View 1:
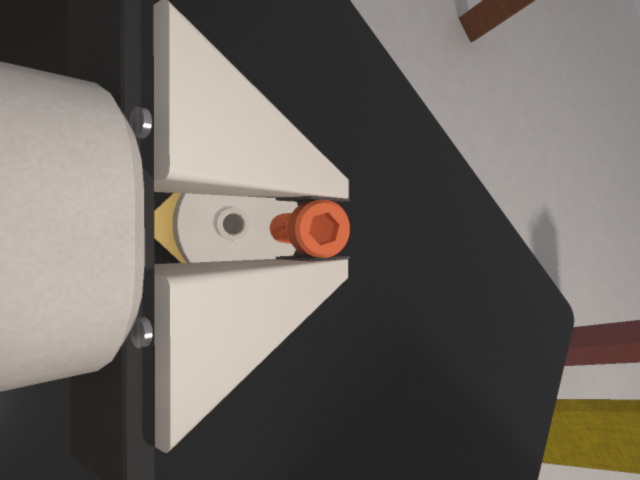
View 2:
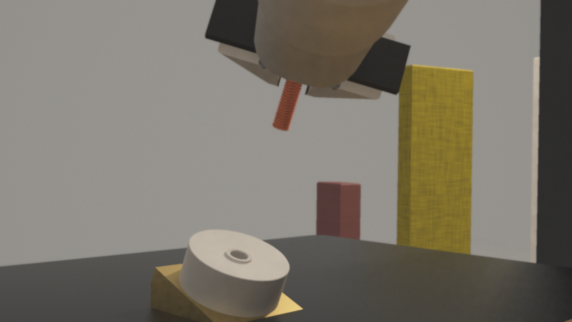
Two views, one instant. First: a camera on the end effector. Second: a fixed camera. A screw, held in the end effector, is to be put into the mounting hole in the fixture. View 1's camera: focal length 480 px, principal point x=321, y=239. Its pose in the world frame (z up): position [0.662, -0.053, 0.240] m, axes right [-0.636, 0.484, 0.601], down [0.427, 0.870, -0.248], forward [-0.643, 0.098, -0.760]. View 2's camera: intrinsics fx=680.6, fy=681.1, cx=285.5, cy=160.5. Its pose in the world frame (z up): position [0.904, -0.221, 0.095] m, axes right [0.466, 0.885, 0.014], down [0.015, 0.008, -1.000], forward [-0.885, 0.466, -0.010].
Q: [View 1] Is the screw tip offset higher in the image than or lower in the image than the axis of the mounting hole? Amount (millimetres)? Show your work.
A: Leading end at x=283, y=228, mounting hole at x=233, y=223
Gap along the axis ≈ 81.5 mm
Pushed straight in, it lands at x=232, y=227
Its miss has a component of 3.8 px down in the image
Scale that way ≈ 2.02 px/mm
Offset = 3.8 / 2.02 = 1.9 mm
So: Lower, 1.9 mm
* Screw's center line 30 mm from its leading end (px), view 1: x=313, y=228
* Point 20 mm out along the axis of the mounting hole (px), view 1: x=242, y=223
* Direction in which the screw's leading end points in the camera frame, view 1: [-0.35, -0.03, 0.93]
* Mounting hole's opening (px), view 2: x=239, y=254
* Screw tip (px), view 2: x=280, y=127
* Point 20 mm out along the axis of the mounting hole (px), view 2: x=248, y=224
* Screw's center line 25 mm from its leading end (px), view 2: x=293, y=85
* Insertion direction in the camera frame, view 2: [-0.28, 0.92, 0.27]
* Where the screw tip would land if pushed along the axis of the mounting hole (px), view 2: x=242, y=255
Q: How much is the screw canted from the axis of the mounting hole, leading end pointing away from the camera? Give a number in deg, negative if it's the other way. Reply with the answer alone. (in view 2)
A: 2
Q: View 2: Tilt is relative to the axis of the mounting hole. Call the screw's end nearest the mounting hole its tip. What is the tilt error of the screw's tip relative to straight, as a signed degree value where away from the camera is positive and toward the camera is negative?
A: +2°
